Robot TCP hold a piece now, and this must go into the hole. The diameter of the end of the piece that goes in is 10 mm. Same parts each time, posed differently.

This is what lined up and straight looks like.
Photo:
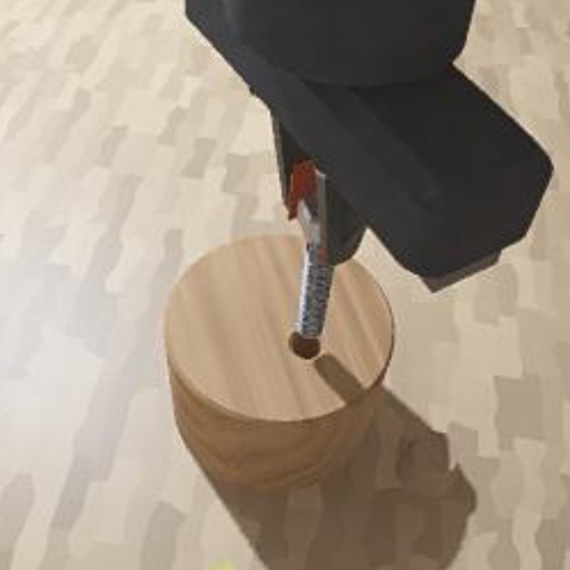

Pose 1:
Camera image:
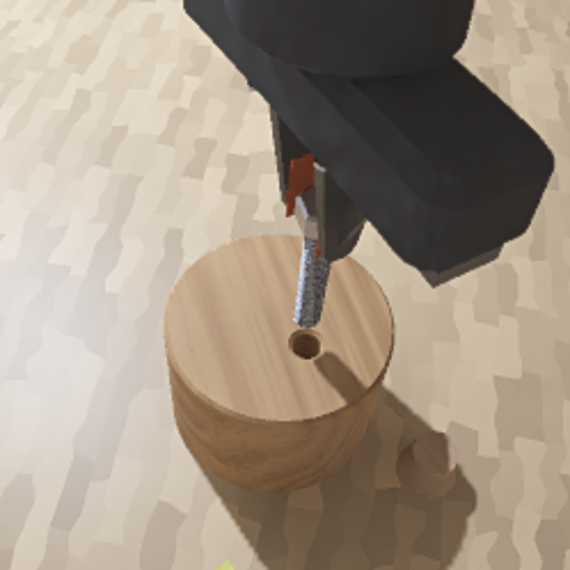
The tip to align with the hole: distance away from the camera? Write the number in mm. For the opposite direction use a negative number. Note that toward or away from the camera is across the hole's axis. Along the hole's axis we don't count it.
-3
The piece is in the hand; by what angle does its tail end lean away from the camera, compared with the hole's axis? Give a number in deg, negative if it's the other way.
-3
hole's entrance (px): (307, 344)

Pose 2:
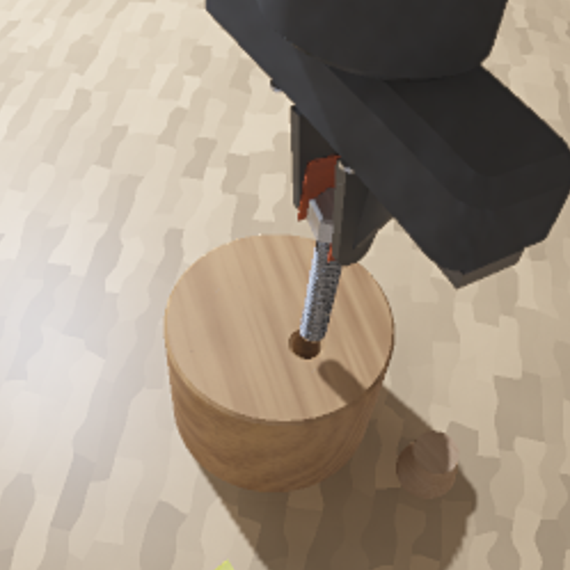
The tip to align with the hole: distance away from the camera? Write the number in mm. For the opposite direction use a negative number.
+2
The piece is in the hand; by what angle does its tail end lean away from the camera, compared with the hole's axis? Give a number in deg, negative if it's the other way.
+1
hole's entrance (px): (307, 344)

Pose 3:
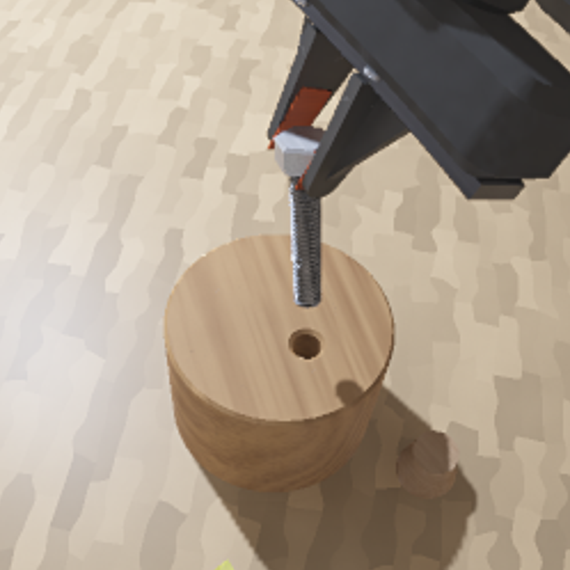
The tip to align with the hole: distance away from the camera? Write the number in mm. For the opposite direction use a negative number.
-1
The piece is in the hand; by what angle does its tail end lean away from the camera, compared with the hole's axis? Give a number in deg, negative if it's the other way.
+10
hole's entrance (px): (307, 344)

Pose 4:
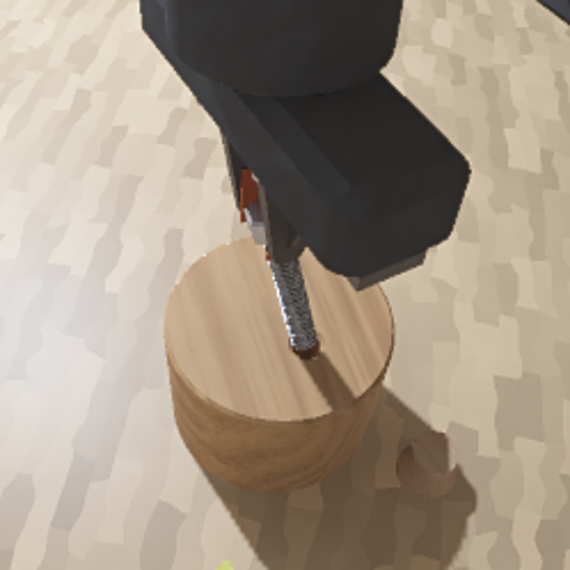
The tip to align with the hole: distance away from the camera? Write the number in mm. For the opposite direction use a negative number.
+1
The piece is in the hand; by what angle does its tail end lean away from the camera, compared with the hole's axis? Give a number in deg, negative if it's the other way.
+5
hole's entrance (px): (307, 344)

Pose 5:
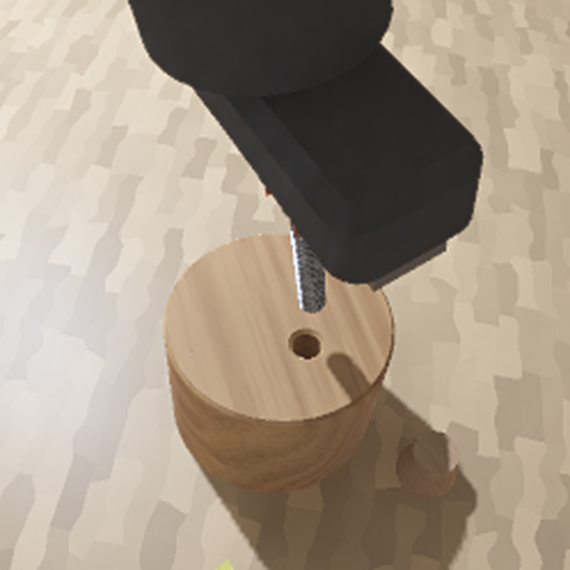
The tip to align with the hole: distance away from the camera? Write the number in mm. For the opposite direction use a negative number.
-6
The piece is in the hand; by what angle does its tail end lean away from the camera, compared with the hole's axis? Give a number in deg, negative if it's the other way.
-3
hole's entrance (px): (307, 344)

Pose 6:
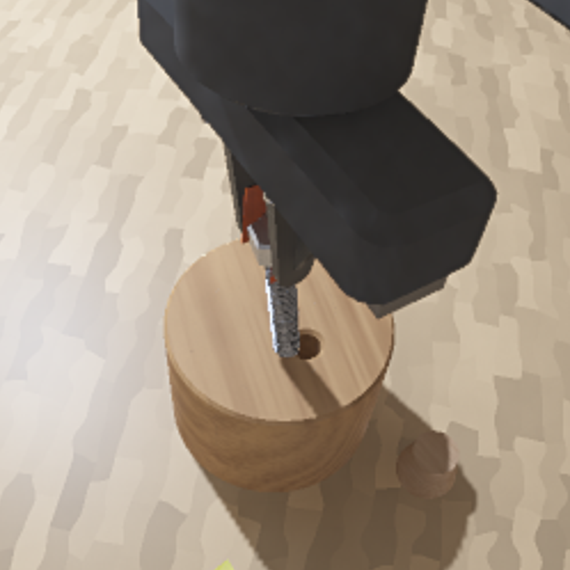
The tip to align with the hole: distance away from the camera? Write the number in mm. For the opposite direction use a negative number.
+6
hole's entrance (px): (307, 344)

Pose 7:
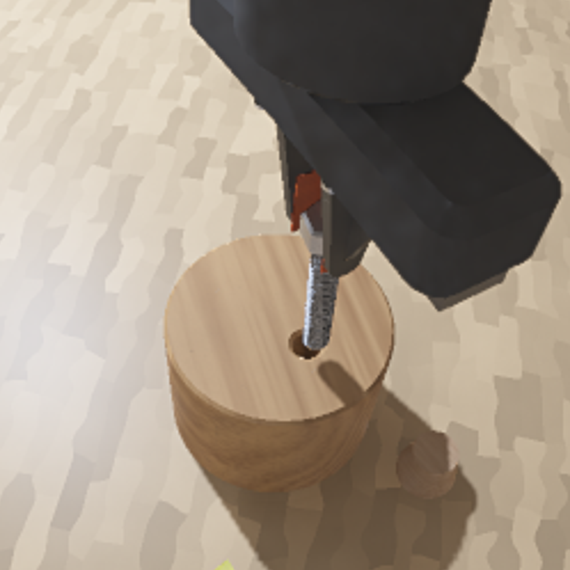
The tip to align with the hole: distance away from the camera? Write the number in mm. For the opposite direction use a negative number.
+3
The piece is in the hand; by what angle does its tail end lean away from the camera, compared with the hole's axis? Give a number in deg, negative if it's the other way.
0
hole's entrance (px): (307, 344)
